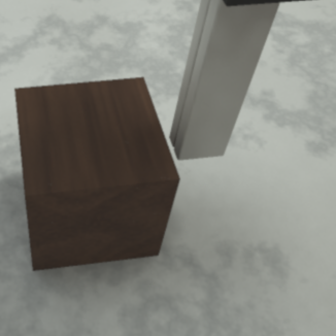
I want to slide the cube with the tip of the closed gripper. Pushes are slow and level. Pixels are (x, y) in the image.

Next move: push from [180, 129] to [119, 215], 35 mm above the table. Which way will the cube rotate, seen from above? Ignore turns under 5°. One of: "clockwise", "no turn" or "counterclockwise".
clockwise
